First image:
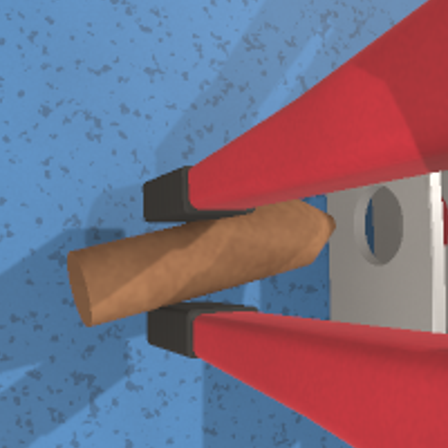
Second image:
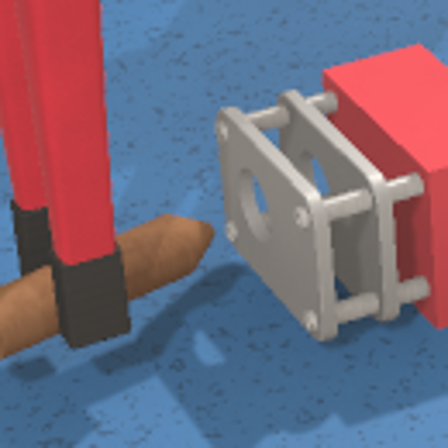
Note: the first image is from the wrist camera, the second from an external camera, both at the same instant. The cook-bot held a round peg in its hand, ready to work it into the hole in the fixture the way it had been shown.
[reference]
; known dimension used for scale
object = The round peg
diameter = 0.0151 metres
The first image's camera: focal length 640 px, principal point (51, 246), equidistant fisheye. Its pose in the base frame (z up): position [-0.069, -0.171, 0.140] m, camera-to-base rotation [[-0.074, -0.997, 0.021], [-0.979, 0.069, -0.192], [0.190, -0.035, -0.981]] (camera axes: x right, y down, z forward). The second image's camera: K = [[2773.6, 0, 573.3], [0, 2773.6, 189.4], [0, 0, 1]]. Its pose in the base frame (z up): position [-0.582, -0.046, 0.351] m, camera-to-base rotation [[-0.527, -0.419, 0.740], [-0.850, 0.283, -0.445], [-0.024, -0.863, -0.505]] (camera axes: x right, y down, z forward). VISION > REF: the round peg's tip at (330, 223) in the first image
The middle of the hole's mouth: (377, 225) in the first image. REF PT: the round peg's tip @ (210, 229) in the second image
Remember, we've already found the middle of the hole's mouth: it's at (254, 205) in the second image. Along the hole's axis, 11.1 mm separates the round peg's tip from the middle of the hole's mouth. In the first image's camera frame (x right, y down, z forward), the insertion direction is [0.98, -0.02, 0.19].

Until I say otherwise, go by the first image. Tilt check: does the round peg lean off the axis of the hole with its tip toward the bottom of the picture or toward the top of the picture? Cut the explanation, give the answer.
up
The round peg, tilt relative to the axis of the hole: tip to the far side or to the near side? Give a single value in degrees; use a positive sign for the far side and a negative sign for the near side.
0
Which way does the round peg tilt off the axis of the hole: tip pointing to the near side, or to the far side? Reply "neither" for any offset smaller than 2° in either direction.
neither
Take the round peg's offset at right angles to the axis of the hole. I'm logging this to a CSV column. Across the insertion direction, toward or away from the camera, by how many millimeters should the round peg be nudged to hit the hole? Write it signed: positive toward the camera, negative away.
4
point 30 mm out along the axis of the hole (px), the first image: (267, 226)
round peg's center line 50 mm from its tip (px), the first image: (125, 277)
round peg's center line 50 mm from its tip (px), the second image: (24, 312)
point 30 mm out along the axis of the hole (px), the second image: (133, 240)
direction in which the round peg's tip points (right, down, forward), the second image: [0.75, -0.36, 0.55]
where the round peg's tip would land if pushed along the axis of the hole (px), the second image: (254, 217)
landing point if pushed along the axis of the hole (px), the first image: (367, 222)
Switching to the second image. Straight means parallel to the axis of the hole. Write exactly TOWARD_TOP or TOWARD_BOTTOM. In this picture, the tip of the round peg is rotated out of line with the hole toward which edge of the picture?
TOWARD_TOP
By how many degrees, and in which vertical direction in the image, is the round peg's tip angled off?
7° up
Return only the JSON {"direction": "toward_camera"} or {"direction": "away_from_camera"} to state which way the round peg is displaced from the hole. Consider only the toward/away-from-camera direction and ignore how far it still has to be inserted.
{"direction": "away_from_camera"}
